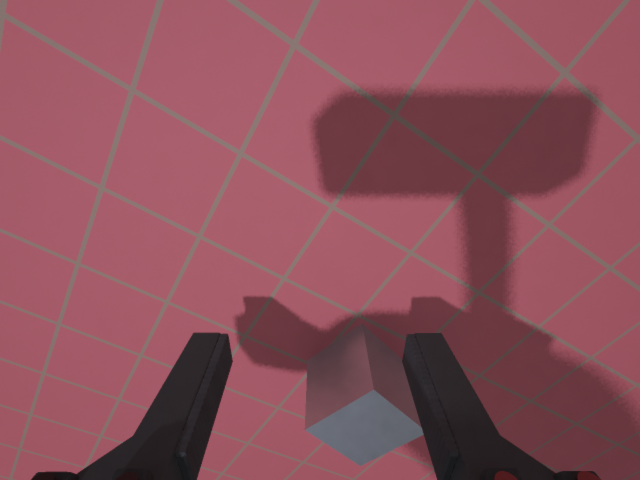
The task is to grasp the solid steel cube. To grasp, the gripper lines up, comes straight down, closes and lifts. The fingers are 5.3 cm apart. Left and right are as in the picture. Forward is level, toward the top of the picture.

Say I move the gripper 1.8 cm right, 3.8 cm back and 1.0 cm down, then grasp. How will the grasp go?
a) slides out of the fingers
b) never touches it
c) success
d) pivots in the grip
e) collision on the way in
c
